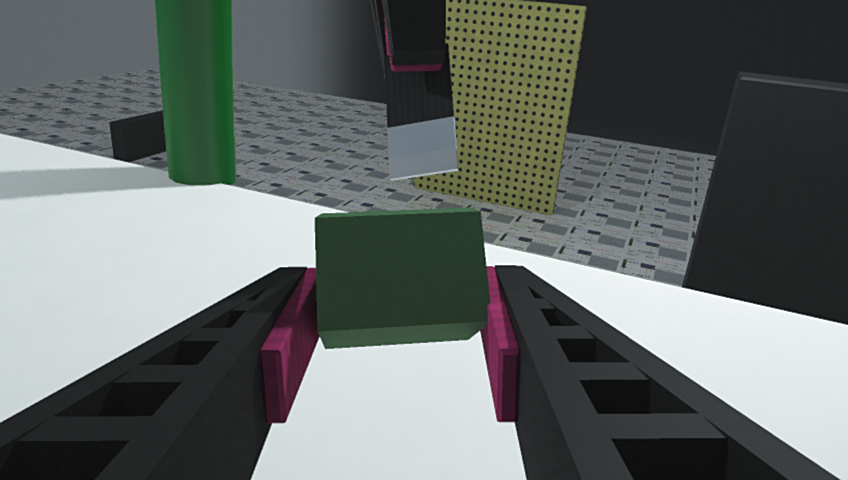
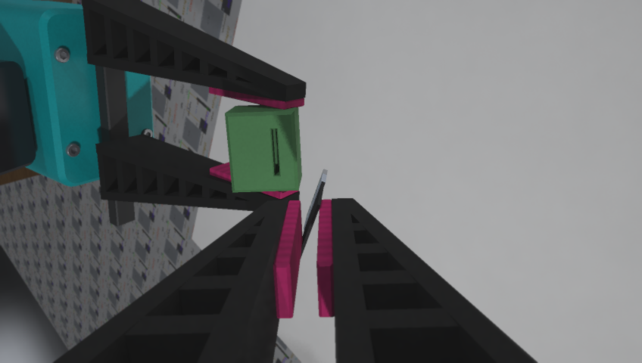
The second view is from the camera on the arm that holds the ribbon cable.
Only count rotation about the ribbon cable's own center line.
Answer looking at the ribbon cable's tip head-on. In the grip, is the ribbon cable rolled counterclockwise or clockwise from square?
Counterclockwise
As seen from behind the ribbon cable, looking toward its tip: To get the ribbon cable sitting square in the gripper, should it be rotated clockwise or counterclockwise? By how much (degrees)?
21° counterclockwise
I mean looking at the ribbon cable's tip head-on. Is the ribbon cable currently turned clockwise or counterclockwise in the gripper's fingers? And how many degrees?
21° counterclockwise
